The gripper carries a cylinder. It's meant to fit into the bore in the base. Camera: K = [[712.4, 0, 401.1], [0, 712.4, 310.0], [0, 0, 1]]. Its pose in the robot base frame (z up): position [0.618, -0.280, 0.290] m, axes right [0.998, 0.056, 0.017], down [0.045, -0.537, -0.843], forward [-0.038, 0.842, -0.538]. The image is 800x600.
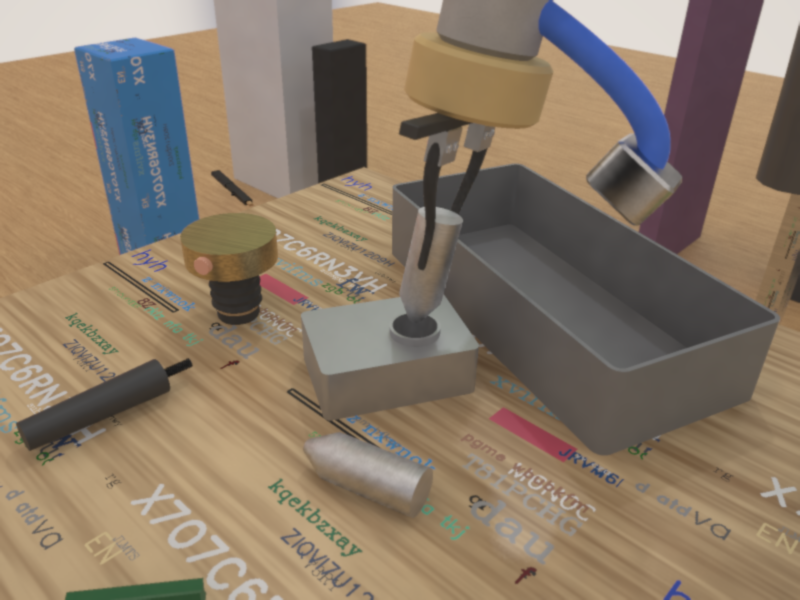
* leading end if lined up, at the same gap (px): (415, 321)
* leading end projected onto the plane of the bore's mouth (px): (414, 323)
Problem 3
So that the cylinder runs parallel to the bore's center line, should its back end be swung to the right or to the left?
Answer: left
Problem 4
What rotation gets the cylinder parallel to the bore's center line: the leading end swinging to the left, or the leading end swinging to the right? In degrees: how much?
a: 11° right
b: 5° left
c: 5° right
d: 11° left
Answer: a
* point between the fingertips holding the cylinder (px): (431, 262)
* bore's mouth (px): (415, 325)
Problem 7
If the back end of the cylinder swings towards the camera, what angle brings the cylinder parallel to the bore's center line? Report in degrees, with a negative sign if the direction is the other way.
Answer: +5
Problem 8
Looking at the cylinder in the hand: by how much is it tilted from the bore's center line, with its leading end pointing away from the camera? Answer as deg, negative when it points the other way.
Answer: -5
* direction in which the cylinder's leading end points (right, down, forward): [-0.20, 0.86, 0.46]
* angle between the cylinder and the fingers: 0°
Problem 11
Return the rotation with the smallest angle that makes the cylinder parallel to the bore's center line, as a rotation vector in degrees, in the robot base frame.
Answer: [5, -11, 0]
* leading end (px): (414, 319)
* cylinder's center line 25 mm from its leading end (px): (424, 280)
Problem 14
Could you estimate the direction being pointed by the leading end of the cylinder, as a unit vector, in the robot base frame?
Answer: [-0.18, -0.09, -0.98]
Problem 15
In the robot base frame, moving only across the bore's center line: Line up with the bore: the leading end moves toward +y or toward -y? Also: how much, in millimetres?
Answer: 2.1 mm -y
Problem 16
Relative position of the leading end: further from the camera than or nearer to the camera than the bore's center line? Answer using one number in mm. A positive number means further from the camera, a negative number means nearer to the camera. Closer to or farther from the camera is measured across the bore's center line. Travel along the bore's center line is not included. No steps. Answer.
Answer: +2.1
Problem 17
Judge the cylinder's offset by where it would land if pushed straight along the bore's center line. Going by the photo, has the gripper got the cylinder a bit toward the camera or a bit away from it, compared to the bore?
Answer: A bit away from the camera, 2.1 mm.
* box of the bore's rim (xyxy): [392, 312, 437, 338]
